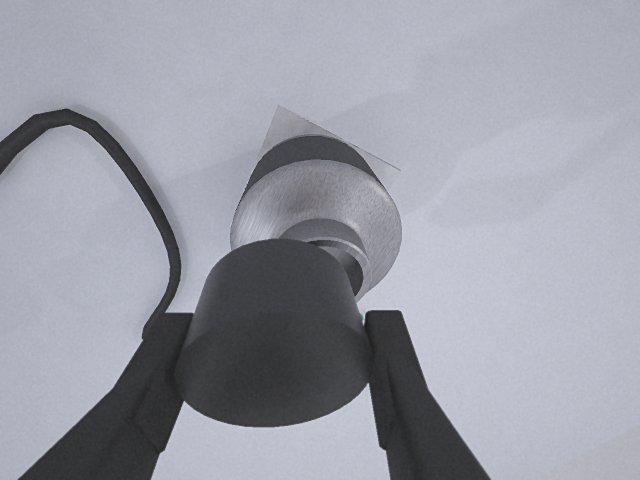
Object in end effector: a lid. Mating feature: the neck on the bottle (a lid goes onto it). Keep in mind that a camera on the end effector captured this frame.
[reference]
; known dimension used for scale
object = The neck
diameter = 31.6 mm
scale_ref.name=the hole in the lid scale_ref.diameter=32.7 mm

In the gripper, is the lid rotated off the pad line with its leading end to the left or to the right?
Left
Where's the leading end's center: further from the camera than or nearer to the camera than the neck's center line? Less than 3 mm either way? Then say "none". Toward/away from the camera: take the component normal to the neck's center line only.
Nearer
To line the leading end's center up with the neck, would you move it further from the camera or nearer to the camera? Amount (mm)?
Further, 6 mm
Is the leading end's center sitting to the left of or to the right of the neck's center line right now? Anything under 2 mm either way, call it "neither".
Left
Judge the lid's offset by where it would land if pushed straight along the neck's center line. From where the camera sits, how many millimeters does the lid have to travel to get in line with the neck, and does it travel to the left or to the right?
12 mm, to the right
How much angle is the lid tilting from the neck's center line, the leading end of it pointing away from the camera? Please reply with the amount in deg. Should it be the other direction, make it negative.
0
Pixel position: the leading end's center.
[279, 298]
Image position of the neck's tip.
[321, 281]
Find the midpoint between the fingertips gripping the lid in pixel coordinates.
[282, 327]
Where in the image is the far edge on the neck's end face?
[320, 316]
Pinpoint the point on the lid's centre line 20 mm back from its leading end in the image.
[279, 374]
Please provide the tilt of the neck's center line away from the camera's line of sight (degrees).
41°
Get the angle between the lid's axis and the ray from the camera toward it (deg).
44°
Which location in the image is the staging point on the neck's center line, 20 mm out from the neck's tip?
[327, 336]
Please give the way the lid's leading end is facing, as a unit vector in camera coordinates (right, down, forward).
[-0.12, -0.53, 0.84]
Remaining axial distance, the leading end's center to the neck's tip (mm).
13 mm
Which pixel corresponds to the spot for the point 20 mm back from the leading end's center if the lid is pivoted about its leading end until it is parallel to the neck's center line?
[273, 374]
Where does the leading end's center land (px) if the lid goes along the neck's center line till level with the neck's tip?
[282, 267]
